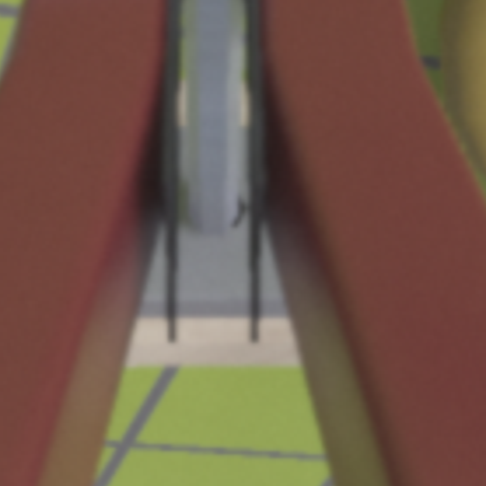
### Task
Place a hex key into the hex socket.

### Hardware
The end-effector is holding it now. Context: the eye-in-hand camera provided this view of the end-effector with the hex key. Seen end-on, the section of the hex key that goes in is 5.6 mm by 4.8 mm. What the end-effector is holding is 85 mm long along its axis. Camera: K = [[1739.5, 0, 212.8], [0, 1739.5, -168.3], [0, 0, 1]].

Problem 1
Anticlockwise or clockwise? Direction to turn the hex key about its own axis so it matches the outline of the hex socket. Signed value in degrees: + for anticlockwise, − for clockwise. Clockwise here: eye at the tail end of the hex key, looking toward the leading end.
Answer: 2

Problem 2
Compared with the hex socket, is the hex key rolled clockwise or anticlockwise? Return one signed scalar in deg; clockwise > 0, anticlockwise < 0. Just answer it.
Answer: 2

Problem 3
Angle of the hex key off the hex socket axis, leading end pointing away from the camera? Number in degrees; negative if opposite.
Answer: 9

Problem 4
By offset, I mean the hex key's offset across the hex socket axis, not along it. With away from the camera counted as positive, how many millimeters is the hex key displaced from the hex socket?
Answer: -1.6 mm

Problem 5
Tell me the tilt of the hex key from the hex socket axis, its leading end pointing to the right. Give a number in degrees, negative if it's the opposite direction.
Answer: 4

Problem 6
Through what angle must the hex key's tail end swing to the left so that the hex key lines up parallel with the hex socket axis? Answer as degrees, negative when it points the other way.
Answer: -4
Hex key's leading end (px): (213, 216)
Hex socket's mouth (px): (222, 208)
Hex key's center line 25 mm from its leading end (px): (213, 129)
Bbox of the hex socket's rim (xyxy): [199, 188, 246, 227]
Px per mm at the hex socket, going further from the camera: 7.6
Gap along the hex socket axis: 0.5 mm
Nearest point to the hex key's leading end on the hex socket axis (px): (223, 205)
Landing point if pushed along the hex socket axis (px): (212, 218)
